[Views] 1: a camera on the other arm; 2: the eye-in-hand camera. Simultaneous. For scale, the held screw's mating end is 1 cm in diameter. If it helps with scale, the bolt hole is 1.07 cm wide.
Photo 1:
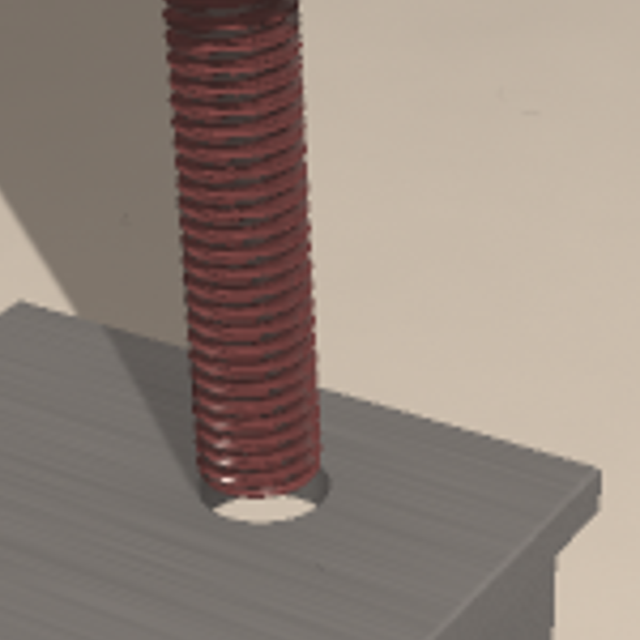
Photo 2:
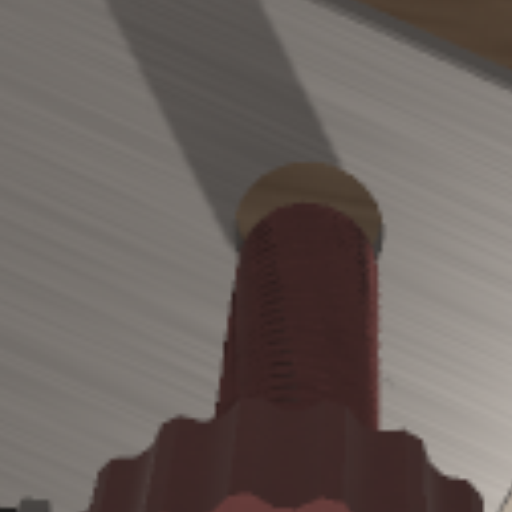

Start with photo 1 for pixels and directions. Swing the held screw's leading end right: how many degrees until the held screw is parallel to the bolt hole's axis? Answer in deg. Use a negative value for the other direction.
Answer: -1.0

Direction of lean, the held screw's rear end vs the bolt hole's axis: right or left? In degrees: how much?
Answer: 1.0 degrees left

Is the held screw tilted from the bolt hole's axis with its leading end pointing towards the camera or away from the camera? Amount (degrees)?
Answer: 0.1 degrees towards

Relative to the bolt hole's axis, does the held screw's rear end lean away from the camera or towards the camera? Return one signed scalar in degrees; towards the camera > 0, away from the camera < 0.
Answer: -0.1

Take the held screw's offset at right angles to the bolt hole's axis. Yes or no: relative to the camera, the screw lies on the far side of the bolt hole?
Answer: No

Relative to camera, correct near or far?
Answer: Far

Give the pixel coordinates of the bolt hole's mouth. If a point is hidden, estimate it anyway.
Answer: (264,485)

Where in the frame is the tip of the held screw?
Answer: (259,467)

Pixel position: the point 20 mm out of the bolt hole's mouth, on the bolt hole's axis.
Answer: (255,261)

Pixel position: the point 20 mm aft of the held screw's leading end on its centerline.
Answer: (245,238)

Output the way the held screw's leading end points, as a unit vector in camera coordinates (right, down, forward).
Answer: [0.06, 0.83, 0.55]

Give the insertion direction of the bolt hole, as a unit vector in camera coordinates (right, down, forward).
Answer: [0.04, 0.83, 0.56]

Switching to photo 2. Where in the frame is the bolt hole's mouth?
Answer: (308,232)

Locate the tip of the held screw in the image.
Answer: (307,266)

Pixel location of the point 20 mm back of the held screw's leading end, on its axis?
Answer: (298,392)

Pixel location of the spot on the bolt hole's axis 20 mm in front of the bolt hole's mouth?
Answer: (305,352)

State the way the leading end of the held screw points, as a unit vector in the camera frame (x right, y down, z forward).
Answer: [0.07, -0.22, 0.97]

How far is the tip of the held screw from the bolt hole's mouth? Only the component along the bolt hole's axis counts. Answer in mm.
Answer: 2.6 mm

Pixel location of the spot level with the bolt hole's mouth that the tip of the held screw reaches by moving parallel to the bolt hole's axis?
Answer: (307,252)

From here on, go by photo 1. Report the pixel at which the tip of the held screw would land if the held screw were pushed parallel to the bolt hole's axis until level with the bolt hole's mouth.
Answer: (260,495)

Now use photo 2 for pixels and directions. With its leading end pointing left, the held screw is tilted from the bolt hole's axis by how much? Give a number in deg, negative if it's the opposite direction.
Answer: -1.0
